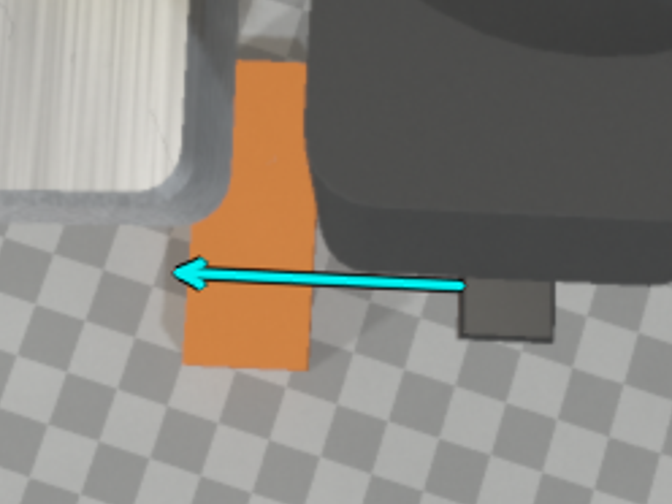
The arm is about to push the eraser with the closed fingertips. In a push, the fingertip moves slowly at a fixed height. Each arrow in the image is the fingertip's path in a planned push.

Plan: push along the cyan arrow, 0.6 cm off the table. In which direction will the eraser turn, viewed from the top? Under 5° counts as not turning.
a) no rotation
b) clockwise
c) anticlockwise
b
